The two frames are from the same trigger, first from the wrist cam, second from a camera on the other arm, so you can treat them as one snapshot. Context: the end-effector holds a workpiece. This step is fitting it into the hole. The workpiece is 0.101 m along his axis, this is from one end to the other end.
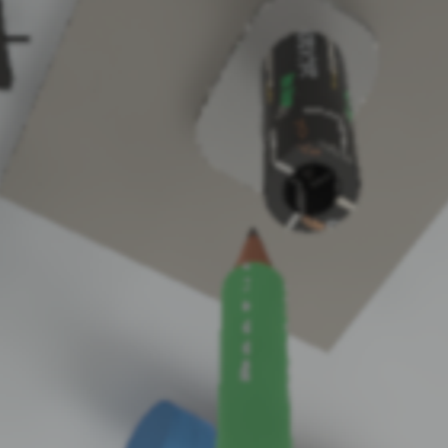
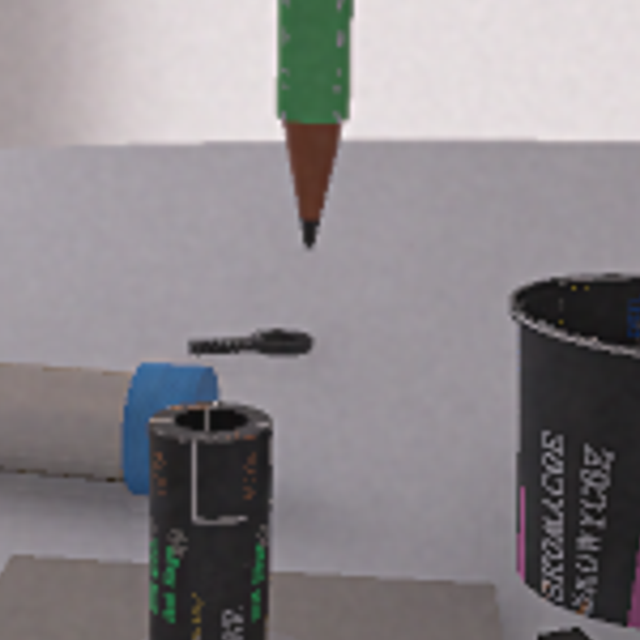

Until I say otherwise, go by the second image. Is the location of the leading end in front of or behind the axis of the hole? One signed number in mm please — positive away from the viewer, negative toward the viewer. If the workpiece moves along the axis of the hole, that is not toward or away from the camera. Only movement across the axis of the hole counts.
-2
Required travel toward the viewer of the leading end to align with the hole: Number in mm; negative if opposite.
-2
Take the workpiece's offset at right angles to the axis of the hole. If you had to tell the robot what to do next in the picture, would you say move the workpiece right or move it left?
I'd say move it left.
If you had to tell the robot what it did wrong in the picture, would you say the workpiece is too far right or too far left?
I'd say it's too far right.
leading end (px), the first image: (253, 229)
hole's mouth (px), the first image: (311, 190)
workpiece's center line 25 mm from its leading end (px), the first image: (253, 323)
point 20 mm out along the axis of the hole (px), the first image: (316, 254)
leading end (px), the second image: (309, 249)
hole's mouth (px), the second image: (211, 419)
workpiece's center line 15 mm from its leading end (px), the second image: (312, 134)
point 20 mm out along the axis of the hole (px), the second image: (211, 274)
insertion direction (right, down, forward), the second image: [0.01, 0.94, 0.35]
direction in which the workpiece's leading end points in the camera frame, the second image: [0.00, 0.93, 0.37]
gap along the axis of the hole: 24 mm
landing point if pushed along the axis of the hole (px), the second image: (304, 426)
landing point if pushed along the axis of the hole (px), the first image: (252, 151)
